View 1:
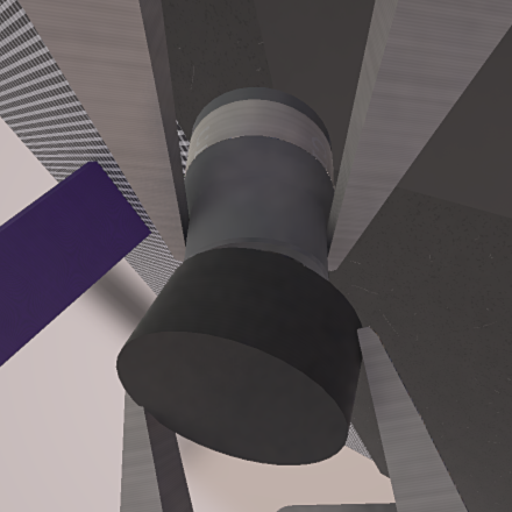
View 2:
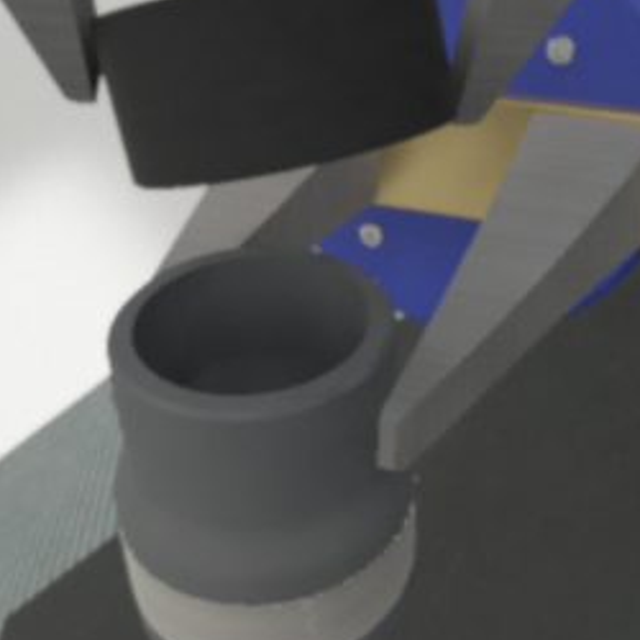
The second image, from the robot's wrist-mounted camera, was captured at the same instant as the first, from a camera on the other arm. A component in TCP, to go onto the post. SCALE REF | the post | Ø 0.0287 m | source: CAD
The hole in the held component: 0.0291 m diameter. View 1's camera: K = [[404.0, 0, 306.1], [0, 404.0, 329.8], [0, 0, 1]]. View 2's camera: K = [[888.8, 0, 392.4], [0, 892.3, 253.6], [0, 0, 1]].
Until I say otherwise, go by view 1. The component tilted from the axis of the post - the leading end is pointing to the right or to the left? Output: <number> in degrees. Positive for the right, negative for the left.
16
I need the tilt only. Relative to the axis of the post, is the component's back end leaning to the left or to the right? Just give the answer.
left
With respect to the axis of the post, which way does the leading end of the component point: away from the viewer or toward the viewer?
away
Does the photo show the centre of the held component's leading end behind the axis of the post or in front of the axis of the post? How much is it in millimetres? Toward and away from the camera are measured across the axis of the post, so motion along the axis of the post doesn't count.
9.9 mm in front
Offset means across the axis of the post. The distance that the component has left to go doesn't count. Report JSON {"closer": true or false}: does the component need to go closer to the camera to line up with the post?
{"closer": false}
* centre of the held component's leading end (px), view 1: (264, 328)
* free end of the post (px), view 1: (256, 285)
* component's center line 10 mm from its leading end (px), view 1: (243, 378)
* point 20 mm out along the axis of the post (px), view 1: (252, 381)
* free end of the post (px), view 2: (252, 317)
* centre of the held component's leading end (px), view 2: (297, 147)
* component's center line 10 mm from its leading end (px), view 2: (274, 46)
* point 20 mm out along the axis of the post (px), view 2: (234, 132)
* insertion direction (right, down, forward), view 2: [0.00, 0.85, 0.53]
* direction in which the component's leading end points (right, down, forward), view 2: [0.20, 0.95, 0.25]
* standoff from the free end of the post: 14.3 mm
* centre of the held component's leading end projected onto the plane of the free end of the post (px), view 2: (305, 268)
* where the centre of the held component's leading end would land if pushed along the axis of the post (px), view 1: (266, 256)
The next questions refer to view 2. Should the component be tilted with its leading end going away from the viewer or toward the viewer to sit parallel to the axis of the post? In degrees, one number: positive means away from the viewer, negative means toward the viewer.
19
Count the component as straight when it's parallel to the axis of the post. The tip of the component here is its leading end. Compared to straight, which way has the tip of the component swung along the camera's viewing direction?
Toward the camera
